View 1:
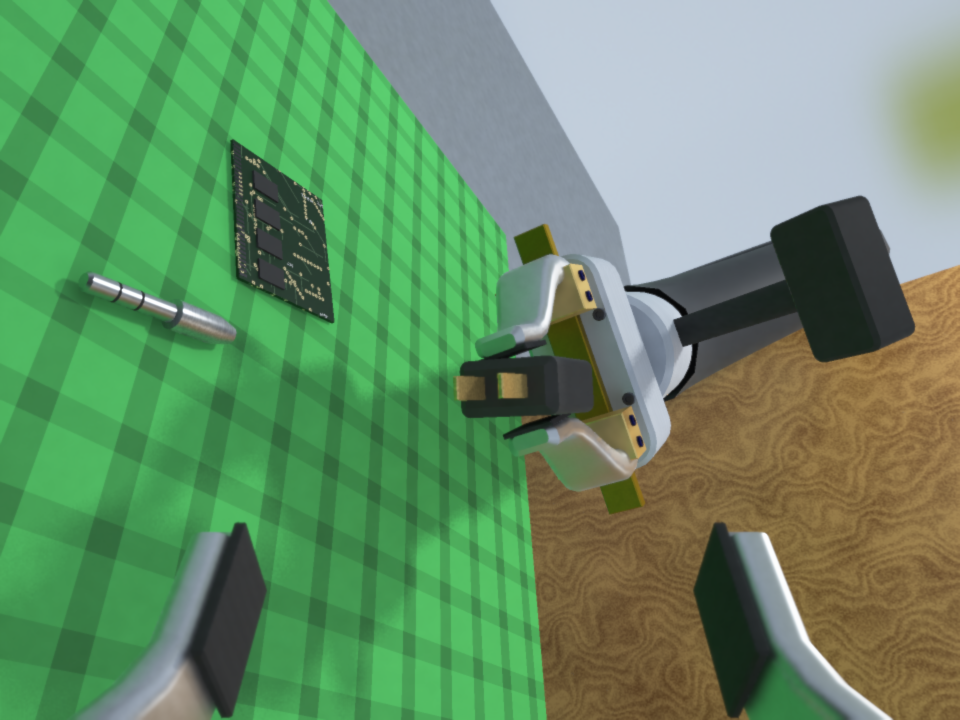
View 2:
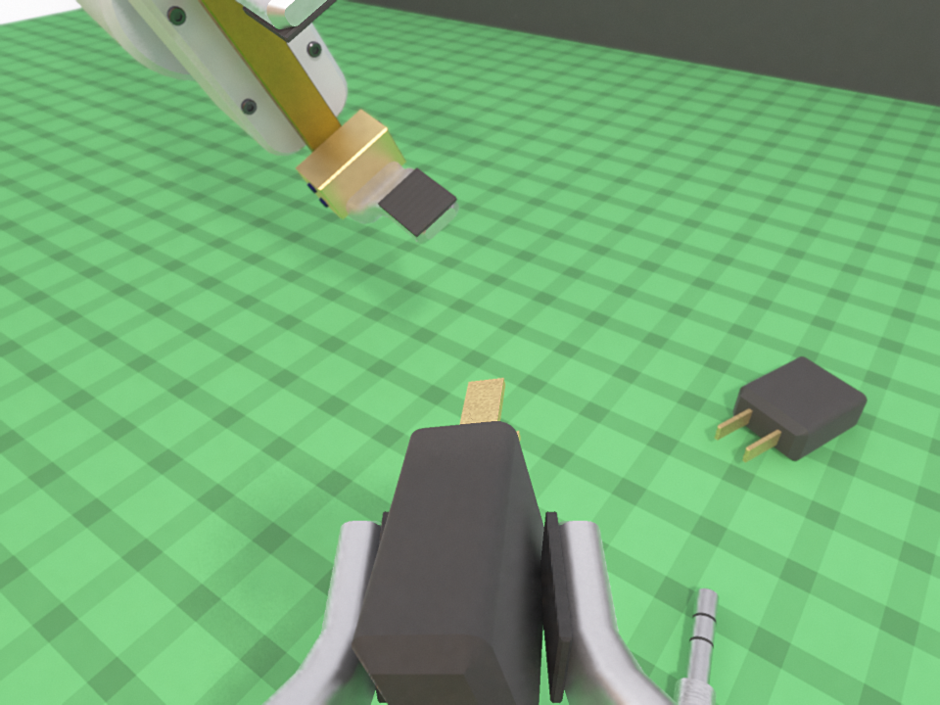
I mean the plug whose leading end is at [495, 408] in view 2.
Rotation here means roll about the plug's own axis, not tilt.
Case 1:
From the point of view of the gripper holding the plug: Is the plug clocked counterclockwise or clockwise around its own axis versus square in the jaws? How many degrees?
counterclockwise, 14°
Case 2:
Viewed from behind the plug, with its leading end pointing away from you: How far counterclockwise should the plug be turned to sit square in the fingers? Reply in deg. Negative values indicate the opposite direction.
-14
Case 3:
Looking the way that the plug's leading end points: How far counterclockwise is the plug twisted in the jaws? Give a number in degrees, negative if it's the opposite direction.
14
